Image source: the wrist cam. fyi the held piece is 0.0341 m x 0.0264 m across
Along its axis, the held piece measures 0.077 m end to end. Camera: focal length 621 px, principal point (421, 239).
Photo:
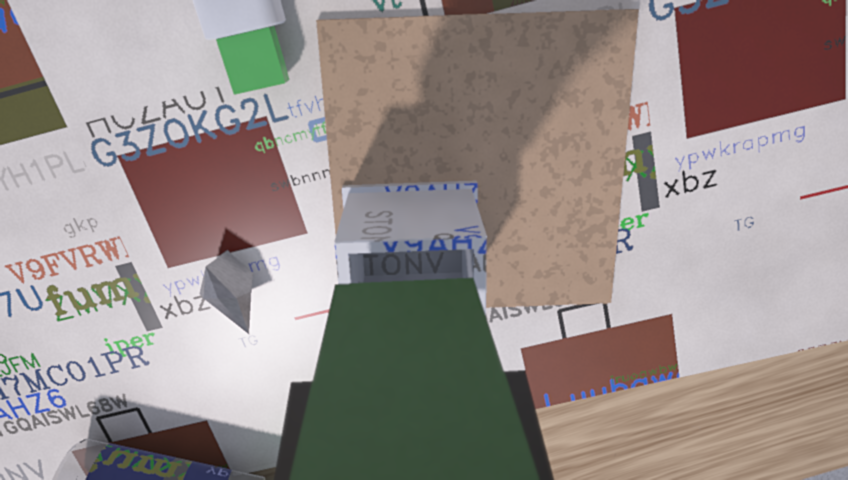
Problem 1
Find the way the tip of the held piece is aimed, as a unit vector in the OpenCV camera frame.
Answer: [-0.04, -0.32, 0.95]
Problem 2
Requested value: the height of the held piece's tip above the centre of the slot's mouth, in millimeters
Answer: 20.8
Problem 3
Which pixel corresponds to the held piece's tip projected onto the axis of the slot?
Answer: (413, 332)
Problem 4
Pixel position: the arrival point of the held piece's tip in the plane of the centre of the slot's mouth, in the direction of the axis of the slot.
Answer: (406, 291)
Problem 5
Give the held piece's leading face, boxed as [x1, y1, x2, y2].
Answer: [334, 277, 474, 378]
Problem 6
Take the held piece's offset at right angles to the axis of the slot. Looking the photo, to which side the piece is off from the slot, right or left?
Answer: Left
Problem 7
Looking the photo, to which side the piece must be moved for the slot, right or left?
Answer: Right
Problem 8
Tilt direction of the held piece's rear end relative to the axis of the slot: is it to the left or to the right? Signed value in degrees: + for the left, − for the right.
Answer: -1
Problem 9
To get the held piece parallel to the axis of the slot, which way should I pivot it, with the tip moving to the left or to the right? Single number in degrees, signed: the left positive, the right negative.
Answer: -1
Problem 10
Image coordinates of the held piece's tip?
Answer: (406, 329)
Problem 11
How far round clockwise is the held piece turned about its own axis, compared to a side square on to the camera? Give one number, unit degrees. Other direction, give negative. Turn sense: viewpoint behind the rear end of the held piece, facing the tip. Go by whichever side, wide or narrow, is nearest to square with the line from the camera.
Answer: 0
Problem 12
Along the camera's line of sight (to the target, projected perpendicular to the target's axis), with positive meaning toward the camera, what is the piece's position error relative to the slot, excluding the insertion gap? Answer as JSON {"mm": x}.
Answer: {"mm": 1.0}
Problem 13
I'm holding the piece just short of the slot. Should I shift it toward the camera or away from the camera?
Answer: I should shift it away from the camera.
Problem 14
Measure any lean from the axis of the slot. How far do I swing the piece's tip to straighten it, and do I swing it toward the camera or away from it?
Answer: 3°, toward the camera
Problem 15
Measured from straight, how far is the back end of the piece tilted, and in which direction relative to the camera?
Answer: 3°, toward the camera
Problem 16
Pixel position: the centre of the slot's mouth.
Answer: (412, 295)
